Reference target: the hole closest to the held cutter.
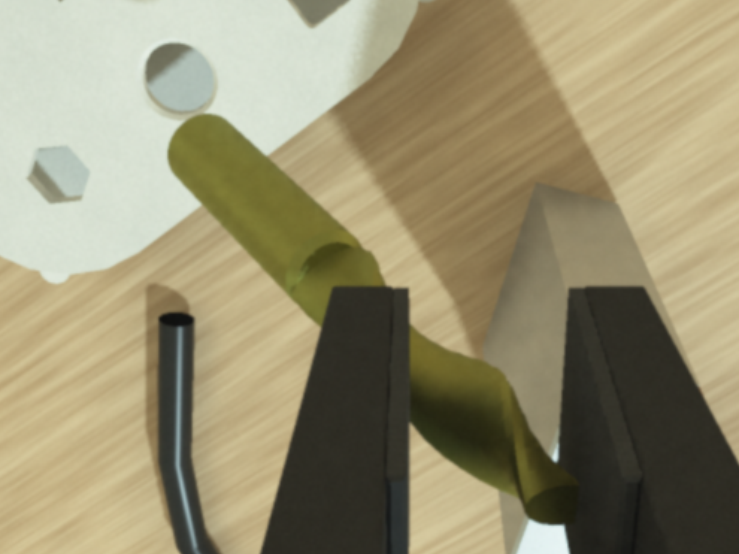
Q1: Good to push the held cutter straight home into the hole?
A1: Not yet. Tilt the held cutter's tail end 32° to the left and 10° toward the top of the picture, pivoting on its leading end. Shift the held cutter 7 mm to the left and 4 mm toward the top of the picture. Then guide it straight in.
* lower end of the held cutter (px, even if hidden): (200, 147)
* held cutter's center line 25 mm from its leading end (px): (284, 230)
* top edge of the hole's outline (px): (173, 43)
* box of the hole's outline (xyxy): [141, 43, 213, 115]
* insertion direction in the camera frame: [0.00, -0.48, 0.88]
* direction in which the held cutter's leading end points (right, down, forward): [-0.52, -0.55, 0.65]
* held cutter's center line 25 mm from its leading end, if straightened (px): (166, 208)
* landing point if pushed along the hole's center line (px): (224, 103)
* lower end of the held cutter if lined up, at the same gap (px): (146, 121)
